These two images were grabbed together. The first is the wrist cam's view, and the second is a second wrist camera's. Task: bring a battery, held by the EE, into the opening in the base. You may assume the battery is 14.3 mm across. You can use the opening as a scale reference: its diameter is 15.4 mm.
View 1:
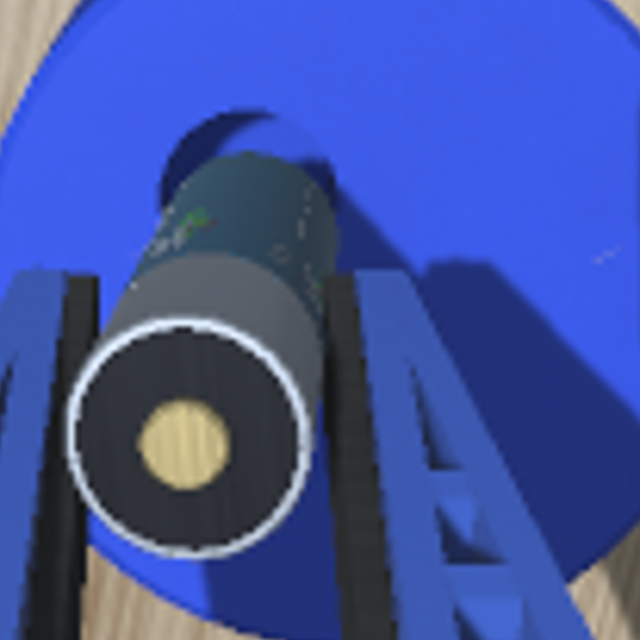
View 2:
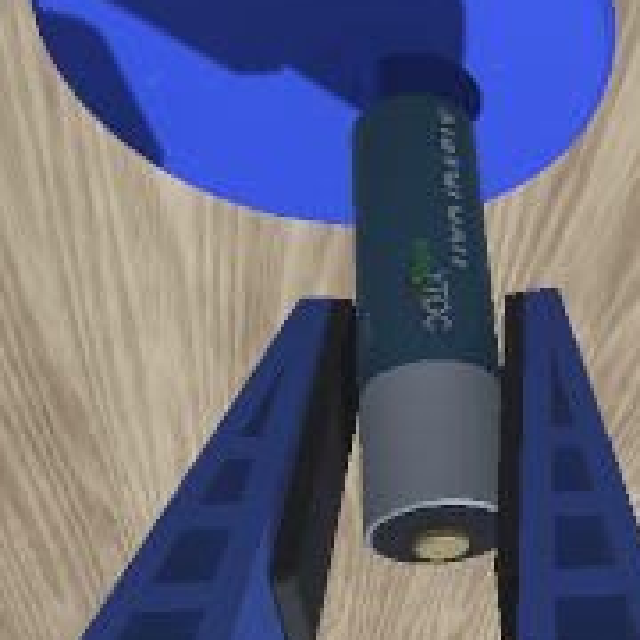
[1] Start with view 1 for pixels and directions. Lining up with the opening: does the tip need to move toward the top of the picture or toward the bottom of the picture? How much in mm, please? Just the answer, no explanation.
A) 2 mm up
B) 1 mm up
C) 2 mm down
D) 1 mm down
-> A
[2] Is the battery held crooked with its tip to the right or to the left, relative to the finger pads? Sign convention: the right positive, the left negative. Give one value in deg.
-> 5.4
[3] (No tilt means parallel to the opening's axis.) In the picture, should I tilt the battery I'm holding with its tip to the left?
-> Yes
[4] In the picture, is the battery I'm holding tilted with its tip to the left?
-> No
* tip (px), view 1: (251, 237)
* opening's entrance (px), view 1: (248, 199)
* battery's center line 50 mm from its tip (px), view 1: (186, 440)
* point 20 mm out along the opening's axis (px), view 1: (253, 256)
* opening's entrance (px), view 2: (418, 99)
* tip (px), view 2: (413, 135)
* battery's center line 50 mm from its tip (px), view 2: (441, 536)
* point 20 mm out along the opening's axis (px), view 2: (410, 231)
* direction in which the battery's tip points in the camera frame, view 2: [-0.12, -0.83, 0.54]
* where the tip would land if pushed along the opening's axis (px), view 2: (415, 90)
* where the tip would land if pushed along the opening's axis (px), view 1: (249, 217)
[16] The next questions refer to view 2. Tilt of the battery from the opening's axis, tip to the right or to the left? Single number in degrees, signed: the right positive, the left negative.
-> -5.4
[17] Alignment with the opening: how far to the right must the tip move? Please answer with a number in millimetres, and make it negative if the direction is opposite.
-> 0
